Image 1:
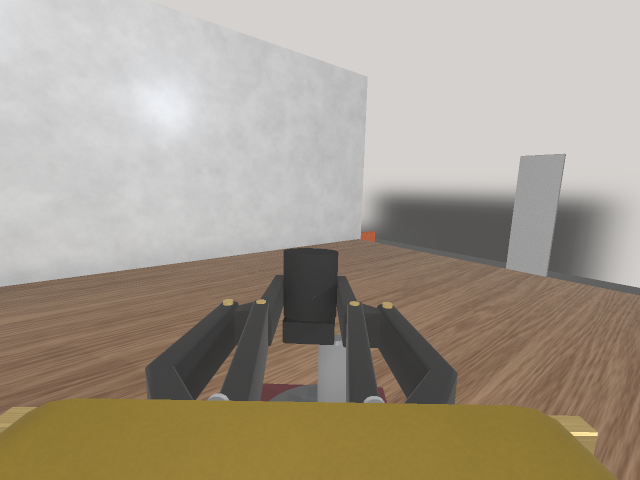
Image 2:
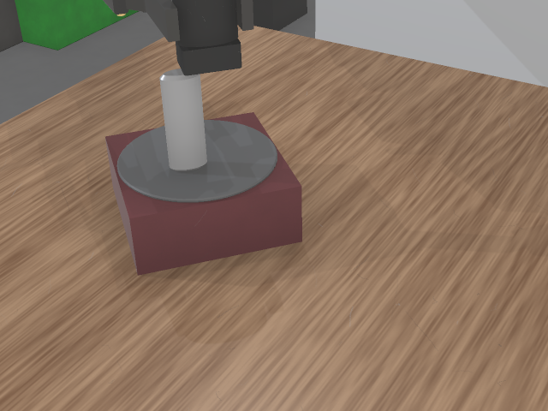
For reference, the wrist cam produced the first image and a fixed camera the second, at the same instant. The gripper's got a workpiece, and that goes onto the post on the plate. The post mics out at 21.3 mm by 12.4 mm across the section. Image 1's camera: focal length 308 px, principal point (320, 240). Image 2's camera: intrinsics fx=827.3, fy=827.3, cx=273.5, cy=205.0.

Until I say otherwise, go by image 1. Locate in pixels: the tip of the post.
(335, 337)
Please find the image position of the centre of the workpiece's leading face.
(309, 335)
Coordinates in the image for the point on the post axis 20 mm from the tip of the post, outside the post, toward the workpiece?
(336, 307)
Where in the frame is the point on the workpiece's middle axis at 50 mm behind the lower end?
(310, 257)
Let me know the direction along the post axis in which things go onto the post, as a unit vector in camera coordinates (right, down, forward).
[-0.02, 0.98, 0.17]
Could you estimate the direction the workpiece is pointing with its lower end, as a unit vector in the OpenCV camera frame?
[-0.02, 0.98, 0.17]
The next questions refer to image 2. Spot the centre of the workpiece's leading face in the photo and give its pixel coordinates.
(209, 64)
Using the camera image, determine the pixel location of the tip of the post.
(179, 72)
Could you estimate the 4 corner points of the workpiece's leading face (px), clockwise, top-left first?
(176, 60), (232, 52), (242, 68), (184, 76)
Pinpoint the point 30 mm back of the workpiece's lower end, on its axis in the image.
(205, 8)
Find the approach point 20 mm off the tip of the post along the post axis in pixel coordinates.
(175, 35)
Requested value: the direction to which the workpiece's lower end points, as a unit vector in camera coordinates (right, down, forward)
[0.03, 0.84, 0.55]
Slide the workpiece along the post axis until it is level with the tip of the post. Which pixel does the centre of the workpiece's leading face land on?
(209, 66)
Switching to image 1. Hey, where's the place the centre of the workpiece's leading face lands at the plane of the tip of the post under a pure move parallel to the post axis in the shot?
(309, 337)
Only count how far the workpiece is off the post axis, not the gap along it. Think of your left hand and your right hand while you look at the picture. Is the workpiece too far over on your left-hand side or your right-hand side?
It's too far over on the left-hand side.
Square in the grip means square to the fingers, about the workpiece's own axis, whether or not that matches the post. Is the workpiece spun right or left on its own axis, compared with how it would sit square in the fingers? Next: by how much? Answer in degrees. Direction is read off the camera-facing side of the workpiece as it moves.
left, 3°
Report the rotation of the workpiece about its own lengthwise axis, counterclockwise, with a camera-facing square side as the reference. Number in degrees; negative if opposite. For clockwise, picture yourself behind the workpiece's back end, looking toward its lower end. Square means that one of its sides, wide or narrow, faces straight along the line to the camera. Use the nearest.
-4
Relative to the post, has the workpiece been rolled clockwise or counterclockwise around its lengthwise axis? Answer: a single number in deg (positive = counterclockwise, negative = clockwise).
-1
